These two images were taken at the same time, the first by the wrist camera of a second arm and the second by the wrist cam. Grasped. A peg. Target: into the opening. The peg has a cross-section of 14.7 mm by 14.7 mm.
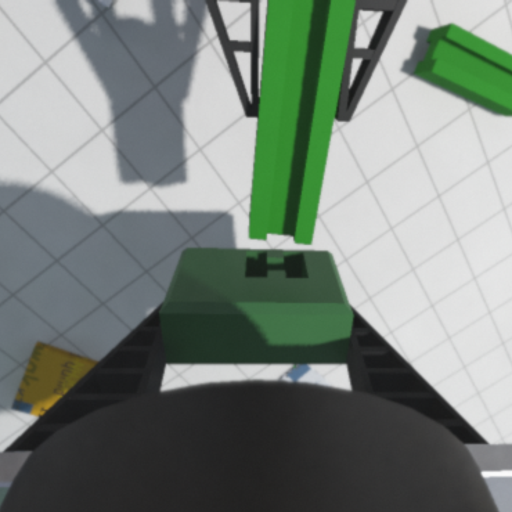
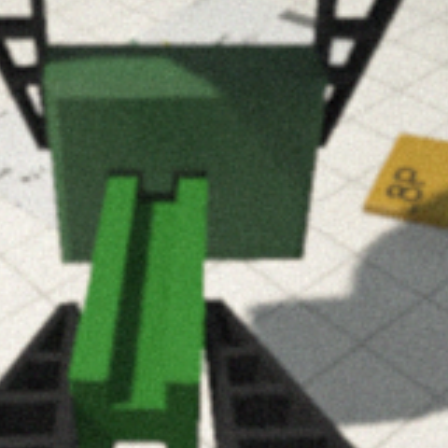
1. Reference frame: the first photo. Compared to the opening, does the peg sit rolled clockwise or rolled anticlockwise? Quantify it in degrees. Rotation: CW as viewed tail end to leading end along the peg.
anticlockwise, 0.5°
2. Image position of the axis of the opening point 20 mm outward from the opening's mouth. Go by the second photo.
[161, 281]
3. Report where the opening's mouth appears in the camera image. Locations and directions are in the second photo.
[157, 212]
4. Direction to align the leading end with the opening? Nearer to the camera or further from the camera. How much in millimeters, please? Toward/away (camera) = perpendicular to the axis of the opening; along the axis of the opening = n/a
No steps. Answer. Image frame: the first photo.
further, 5.8 mm
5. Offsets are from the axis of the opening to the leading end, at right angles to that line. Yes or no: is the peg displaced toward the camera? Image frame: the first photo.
Yes
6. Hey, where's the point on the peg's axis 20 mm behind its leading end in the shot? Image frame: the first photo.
[290, 142]
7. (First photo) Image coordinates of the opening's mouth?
[275, 263]
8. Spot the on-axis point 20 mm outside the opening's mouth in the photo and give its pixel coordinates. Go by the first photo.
[278, 188]
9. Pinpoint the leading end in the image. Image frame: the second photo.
[158, 219]
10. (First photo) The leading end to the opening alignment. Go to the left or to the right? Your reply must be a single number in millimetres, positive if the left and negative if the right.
0.5
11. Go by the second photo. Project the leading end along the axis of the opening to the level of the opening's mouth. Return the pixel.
[156, 182]
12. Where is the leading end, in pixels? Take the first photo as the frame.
[278, 230]
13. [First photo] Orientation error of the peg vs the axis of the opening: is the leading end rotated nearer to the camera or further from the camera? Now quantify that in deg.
further, 0.3°
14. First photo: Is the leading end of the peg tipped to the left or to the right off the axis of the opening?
left
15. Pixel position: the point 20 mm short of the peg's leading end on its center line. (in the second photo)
[150, 296]
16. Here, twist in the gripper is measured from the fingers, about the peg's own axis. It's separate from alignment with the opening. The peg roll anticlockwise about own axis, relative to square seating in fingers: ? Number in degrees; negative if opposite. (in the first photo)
0.0
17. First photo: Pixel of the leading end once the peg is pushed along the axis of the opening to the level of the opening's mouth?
[277, 273]
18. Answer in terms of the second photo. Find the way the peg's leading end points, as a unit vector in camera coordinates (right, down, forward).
[0.02, -0.66, 0.75]
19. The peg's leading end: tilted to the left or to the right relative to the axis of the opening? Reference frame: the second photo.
right
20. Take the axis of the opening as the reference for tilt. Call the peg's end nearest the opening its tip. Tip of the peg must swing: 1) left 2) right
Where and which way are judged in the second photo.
1
